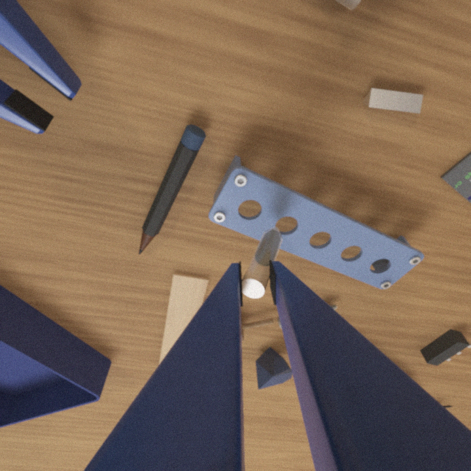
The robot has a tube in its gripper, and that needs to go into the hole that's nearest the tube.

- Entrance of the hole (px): (286, 226)
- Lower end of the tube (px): (276, 228)
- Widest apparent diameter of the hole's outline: 23 px
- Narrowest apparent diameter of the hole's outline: 18 px
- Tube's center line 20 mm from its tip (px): (267, 250)
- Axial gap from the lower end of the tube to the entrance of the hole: 4.8 mm
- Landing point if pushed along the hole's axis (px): (274, 223)
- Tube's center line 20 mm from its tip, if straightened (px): (281, 254)

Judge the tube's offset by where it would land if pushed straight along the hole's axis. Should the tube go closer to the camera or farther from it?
Farther

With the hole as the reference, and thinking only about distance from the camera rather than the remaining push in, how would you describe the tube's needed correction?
Further from the camera

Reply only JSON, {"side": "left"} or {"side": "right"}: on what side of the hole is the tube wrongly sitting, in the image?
{"side": "left"}

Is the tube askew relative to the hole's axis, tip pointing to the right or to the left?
Right

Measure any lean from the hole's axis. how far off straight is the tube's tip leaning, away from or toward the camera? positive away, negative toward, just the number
+10°
